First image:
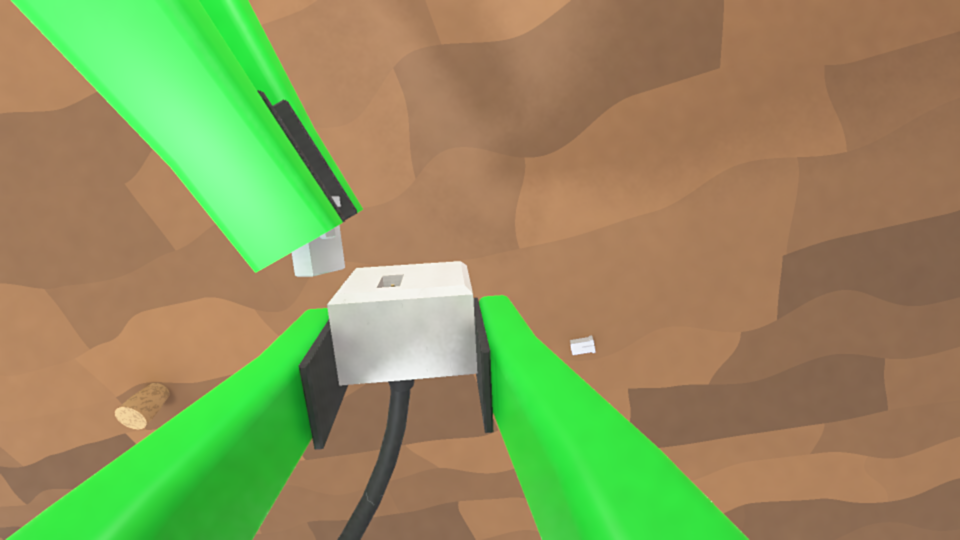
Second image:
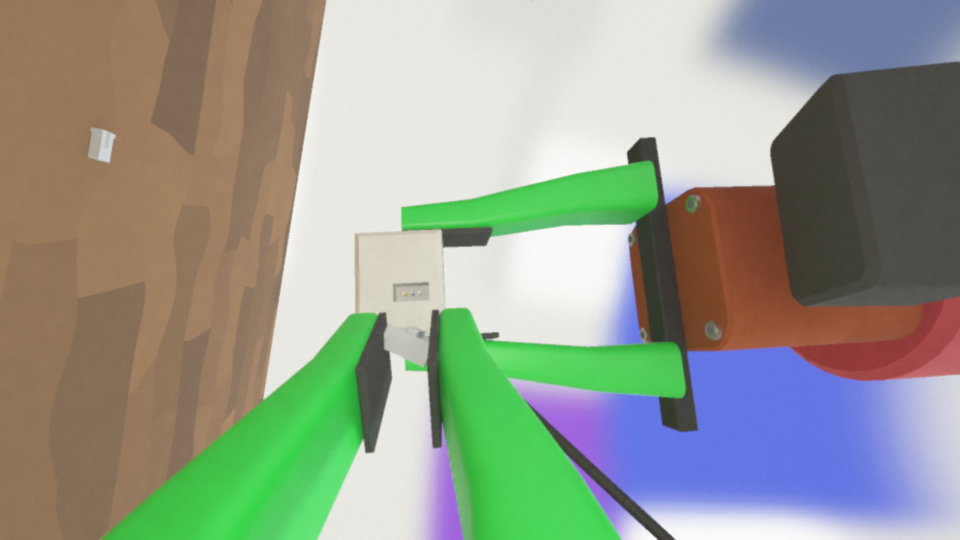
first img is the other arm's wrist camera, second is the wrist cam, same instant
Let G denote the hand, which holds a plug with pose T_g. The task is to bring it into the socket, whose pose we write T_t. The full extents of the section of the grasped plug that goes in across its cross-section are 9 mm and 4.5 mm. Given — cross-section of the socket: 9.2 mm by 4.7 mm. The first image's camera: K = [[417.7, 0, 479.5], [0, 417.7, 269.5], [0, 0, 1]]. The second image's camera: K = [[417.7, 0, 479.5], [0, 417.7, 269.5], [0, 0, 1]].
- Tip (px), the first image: (321, 272)
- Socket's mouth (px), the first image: (390, 280)
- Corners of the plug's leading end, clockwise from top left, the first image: (295, 276), (328, 269), (345, 268), (313, 276)
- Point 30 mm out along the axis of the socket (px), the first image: (374, 130)
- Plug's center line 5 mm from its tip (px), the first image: (317, 247)
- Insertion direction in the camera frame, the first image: [0.05, 0.96, 0.26]
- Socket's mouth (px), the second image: (411, 291)
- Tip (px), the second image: (420, 343)
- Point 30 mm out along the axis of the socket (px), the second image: (394, 270)
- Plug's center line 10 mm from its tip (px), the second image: (411, 344)
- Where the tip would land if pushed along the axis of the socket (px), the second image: (421, 343)
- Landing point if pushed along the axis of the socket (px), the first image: (323, 288)
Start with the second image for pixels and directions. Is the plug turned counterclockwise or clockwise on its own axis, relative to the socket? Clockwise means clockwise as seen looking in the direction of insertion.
Clockwise
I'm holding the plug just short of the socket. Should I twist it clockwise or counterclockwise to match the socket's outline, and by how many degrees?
Counterclockwise, 27 degrees.
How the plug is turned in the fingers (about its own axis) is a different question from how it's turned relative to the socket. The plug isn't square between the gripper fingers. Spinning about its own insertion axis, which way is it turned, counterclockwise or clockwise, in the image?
clockwise
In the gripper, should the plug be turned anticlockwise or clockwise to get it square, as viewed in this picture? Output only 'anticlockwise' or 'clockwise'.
anticlockwise
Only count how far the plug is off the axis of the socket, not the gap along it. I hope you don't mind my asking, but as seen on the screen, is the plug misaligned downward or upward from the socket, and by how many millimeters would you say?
Downward, 13.1 mm
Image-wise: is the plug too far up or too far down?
Too far down
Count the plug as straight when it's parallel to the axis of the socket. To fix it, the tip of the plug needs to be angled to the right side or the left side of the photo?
It needs to be angled to the left side.
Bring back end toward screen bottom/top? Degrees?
Toward screen top, 2°
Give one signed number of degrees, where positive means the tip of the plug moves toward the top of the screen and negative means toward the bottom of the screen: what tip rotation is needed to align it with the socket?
-2
